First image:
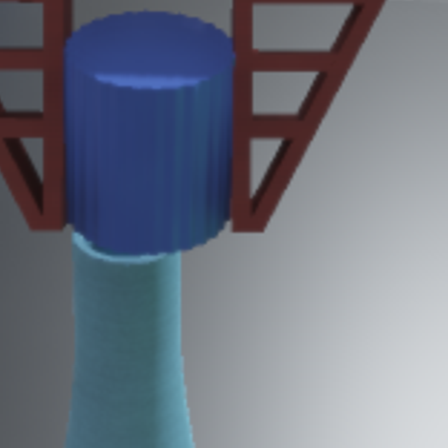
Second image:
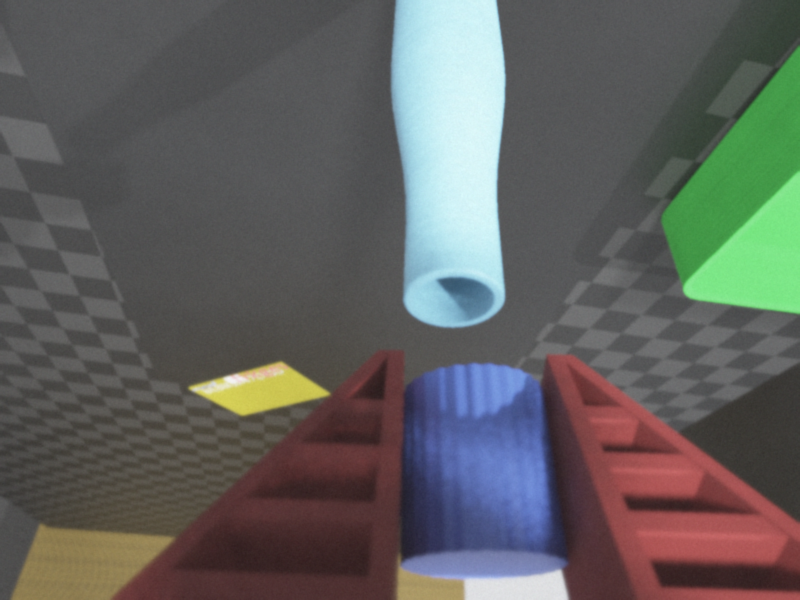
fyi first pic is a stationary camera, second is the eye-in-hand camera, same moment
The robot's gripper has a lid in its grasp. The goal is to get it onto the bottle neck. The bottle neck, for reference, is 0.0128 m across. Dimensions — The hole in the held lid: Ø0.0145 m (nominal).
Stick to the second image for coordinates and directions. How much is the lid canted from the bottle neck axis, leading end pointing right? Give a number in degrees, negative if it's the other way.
-1
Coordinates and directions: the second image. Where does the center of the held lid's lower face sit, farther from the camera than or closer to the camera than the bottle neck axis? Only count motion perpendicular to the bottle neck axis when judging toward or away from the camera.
farther
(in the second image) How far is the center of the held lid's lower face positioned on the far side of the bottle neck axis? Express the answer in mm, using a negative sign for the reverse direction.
9.6
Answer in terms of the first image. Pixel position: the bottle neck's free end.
[126, 233]
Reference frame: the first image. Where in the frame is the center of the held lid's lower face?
[147, 211]
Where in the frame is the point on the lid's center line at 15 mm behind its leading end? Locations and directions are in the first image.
[149, 92]
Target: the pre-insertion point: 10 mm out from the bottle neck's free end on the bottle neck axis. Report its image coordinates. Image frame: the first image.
[125, 159]
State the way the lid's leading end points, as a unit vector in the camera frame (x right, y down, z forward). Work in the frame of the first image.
[-0.03, 0.88, 0.47]
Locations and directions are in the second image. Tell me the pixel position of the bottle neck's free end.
[453, 301]
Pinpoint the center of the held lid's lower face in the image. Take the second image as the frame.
[471, 396]
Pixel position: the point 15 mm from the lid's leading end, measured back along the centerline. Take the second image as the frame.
[479, 515]
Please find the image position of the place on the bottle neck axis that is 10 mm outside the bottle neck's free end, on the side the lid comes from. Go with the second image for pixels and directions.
[455, 371]
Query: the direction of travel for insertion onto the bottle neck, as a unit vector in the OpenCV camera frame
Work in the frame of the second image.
[0.03, -0.82, 0.57]
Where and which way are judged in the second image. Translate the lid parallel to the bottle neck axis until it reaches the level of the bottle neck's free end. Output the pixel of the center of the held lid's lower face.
[468, 339]
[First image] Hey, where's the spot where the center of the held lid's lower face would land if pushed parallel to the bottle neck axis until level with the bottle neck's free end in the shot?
[148, 277]
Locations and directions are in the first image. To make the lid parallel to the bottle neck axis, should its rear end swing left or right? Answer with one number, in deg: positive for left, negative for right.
1
